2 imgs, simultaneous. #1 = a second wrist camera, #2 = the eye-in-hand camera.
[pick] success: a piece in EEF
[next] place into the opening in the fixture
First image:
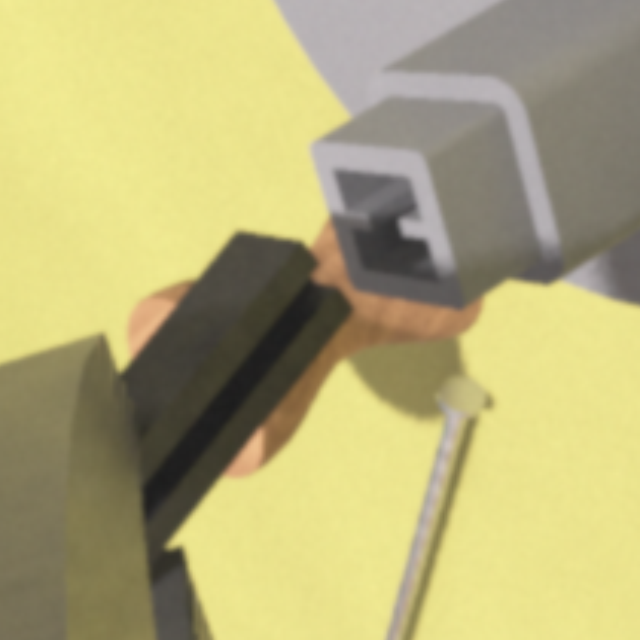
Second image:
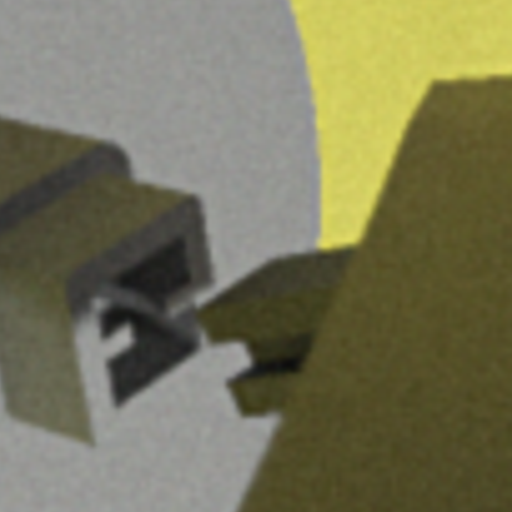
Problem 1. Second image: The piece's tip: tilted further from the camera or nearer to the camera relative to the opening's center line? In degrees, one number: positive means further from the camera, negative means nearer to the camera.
13
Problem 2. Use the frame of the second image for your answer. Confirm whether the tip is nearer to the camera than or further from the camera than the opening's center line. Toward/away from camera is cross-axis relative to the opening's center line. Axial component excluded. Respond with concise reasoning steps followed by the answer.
The second image: tip at (254, 338), opening at (149, 321)
The first image: tip at (296, 267), opening at (385, 224)
Let g be the gap along the axis, d the offset away from the second image's camera, and s the offset downward in the second image
s ≈ -0.8 mm
In the second image it looks 6.5 mm out along the axis: 0.77 g + 0.64 d = 6.5
In the first image it looks -0.7 mm across the axis (down is positive): -0.89 d - 0.45 s = -0.7
Solving: g = 7.5 mm, d = 1.2 mm
=> Further
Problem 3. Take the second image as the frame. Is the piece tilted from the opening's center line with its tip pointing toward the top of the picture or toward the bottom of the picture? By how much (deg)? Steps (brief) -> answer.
Tip at (254, 338)
10 mm back along its center line: (368, 321)
If it were straight, that would be at (384, 374)
The difference has a component of 47.1 px toward the top of the picture
At about 16.92 px/mm, that's 47.1 / 16.92 = 2.8 mm
Its rear end leans asin(2.8 / 10) = 16° that way, so its tip points toward the bottom of the picture
=> Down, 16 degrees
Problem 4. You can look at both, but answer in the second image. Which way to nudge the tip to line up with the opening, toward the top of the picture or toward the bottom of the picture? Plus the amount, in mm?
Down, 0.8 mm
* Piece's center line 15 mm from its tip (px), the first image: (171, 423)
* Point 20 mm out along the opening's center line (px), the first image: (176, 353)
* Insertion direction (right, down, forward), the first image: [0.81, -0.50, 0.31]
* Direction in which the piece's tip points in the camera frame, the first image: [0.63, -0.76, 0.15]
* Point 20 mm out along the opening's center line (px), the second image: (404, 394)
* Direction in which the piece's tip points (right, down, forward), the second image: [-0.66, 0.11, 0.74]
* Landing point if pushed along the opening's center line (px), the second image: (164, 312)
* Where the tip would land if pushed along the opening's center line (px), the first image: (371, 221)
